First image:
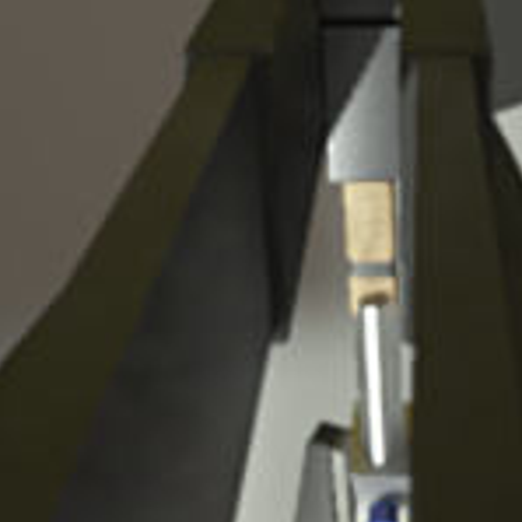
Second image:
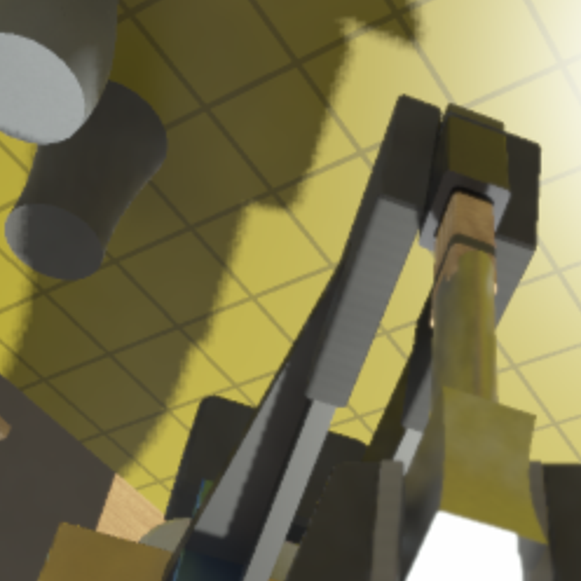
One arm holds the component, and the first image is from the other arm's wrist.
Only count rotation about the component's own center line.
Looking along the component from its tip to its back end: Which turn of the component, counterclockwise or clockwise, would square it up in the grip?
clockwise

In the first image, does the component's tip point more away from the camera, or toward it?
toward

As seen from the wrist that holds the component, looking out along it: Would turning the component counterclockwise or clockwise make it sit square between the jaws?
counterclockwise

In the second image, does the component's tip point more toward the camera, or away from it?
away
